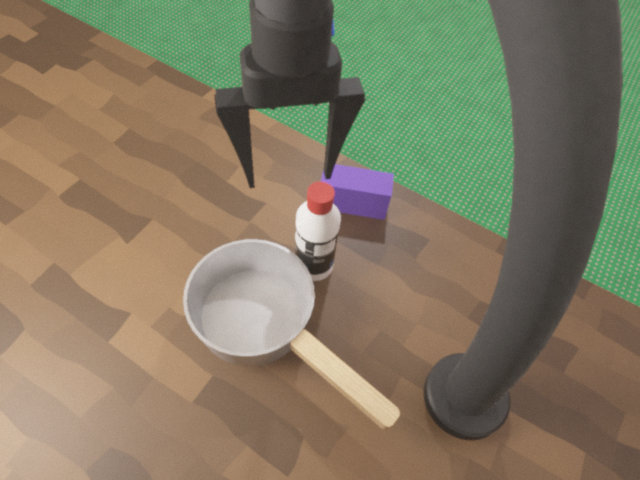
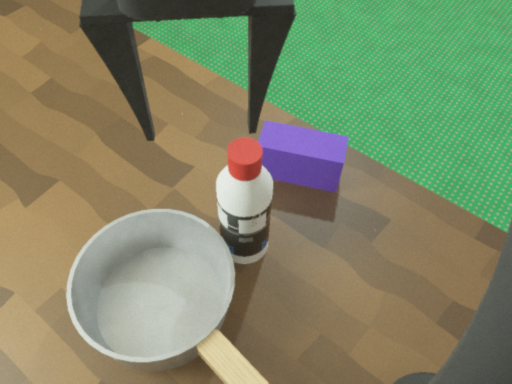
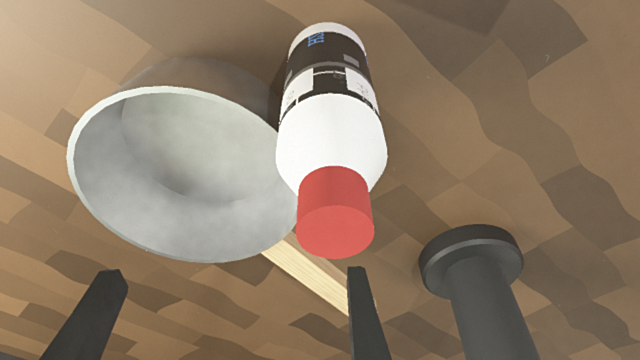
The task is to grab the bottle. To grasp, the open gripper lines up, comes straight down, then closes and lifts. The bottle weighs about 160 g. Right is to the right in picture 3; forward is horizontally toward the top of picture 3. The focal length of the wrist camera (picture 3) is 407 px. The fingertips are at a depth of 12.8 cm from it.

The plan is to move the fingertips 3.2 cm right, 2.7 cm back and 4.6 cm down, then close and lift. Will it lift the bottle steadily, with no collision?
No.

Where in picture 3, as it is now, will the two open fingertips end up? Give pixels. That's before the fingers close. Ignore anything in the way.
(253, 227) and (410, 225)

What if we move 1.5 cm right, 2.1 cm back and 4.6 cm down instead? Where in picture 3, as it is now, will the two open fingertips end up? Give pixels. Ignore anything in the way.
(211, 218) and (372, 216)

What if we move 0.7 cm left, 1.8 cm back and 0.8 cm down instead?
(127, 289) and (322, 287)

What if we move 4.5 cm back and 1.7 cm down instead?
(172, 309) and (339, 307)

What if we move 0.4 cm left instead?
(110, 278) and (333, 275)

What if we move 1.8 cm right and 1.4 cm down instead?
(193, 243) and (398, 240)

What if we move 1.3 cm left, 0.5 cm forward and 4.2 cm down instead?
(124, 178) and (306, 175)
